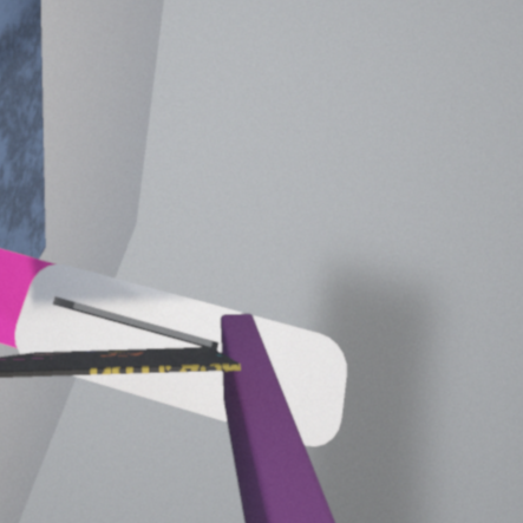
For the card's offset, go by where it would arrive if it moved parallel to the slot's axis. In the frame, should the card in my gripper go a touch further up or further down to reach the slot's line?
up
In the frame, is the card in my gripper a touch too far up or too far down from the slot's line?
down
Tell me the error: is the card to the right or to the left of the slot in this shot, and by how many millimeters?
To the left, 2.9 millimeters
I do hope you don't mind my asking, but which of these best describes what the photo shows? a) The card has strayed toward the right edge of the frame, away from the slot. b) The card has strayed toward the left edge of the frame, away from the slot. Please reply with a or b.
b
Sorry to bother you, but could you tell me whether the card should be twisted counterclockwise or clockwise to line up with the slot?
Clockwise
